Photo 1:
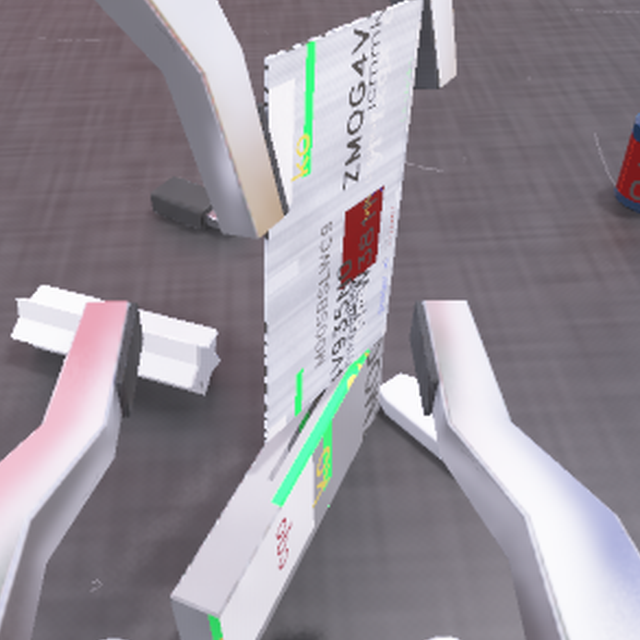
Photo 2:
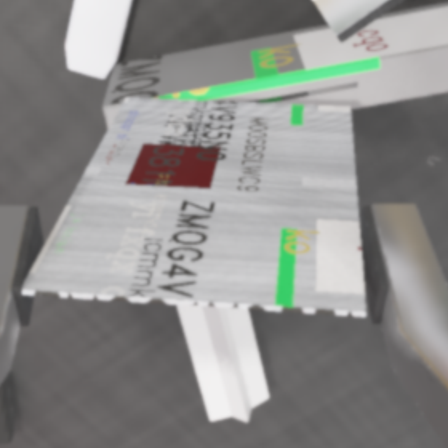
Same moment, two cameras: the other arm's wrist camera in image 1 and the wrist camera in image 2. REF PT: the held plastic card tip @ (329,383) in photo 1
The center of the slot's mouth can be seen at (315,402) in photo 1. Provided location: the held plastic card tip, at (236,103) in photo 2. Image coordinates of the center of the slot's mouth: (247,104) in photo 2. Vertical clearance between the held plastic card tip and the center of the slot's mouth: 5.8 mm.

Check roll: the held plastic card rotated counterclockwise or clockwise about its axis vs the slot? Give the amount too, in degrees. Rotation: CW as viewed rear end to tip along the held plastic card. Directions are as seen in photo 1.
Clockwise, 10 degrees

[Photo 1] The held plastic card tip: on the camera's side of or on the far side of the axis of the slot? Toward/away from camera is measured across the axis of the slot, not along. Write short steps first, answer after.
Photo 1: tip at (329,383), slot at (315,402)
Photo 2: tip at (236,103), slot at (247,104)
Let g be the gap along the axis, d the offset away from photo 1's camera, and s the offset to the right in photo 1
s ≈ 3.5 mm
In photo 1 it looks 4.8 mm out along the axis: 0.68 g + 0.73 d - 0.01 s = 4.8
In photo 2 it looks -2.5 mm across the axis (right is positive): -0.91 d - 0.41 s = -2.5
Solving: g = 5.9 mm, d = 1.2 mm
Final answer: Far side

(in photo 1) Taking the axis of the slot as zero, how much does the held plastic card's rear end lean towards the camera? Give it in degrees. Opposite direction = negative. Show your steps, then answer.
If it were straight, the held plastic card would be seen about 45° from end-on
It's seen about 51° from end-on
Its rear end leans 51 - 45 = 6° away from the camera, so its tip points towards the camera
Final answer: -6

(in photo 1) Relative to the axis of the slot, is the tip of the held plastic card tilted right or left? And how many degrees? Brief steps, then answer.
Tip at (329,383)
50 mm back along its center line: (341,200)
If it were straight, that would be at (330,214)
The difference has a component of 11.8 px right
At about 4.77 px/mm, that's 11.8 / 4.77 = 2.5 mm
Its rear end leans asin(2.5 / 50) = 3° that way, so its tip points left
Final answer: Left, 3 degrees
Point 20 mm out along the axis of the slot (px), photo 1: (315,345)
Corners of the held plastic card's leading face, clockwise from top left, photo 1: (267,438), (379,335), (382,336), (271,439)
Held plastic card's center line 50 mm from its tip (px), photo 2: (214,198)
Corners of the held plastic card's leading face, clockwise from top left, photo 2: (131,97), (344,106), (344,109), (132,100)
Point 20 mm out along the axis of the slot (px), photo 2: (252,134)
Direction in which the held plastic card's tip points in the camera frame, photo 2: [0.11, -0.54, 0.83]
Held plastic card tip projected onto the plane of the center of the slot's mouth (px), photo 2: (235,95)
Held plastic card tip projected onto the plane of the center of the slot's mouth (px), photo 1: (329,398)
